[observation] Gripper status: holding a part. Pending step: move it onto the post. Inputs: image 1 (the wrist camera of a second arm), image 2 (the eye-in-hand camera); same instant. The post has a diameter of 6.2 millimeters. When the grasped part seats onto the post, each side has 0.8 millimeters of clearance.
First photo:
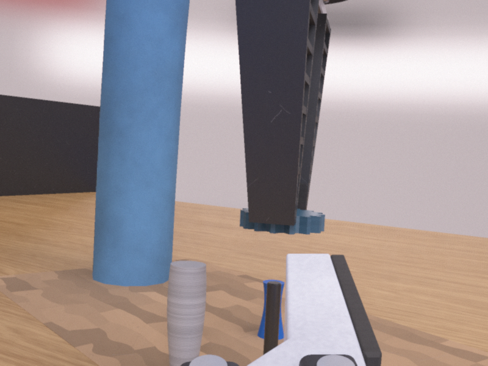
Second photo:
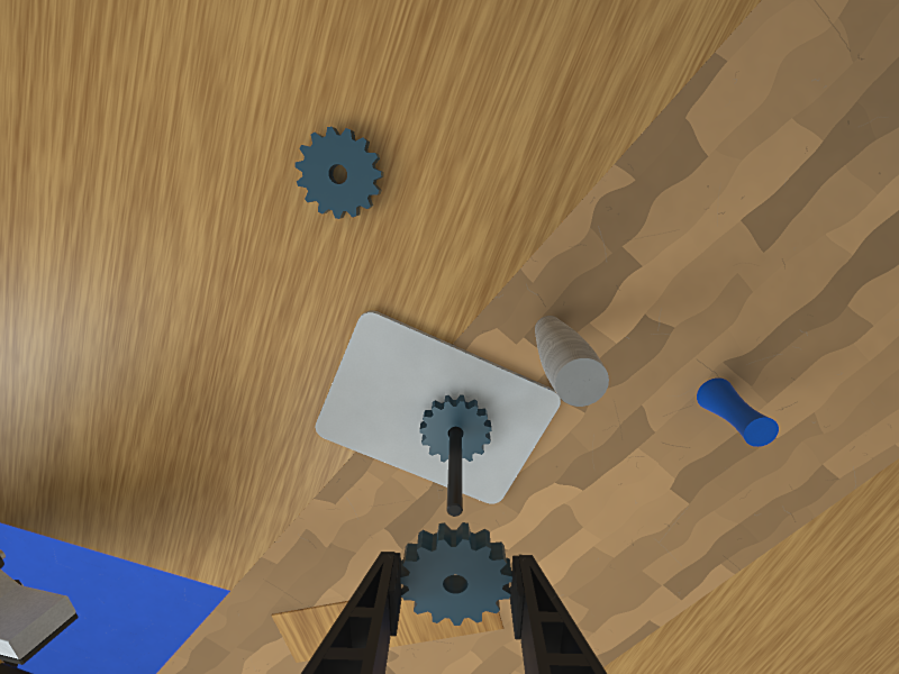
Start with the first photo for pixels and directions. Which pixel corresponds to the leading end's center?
(281, 228)
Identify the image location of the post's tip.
(274, 282)
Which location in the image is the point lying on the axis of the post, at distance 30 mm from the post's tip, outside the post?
(278, 213)
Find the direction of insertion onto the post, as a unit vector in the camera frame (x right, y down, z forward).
[-0.05, 1.00, 0.05]
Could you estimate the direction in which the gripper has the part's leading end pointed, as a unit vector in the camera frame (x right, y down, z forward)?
[-0.05, 1.00, 0.05]
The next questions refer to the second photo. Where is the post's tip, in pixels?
(454, 510)
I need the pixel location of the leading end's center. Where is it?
(455, 565)
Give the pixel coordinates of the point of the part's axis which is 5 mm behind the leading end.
(455, 578)
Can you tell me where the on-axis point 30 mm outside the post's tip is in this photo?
(453, 578)
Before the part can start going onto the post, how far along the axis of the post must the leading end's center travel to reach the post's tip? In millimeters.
23.6 mm
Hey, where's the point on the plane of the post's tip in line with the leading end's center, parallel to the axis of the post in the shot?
(456, 514)
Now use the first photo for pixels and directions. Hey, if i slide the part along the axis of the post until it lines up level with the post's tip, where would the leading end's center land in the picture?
(278, 282)
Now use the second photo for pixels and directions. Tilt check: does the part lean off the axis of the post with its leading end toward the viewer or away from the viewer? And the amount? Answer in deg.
0 degrees
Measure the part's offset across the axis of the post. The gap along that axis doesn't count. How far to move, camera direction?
1.8 mm toward the camera.
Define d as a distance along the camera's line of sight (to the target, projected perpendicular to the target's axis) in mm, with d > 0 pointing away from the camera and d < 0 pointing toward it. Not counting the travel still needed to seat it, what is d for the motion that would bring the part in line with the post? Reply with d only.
-1.8
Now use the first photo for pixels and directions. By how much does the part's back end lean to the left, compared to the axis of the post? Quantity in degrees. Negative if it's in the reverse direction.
0
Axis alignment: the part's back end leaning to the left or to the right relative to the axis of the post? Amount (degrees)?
0 degrees
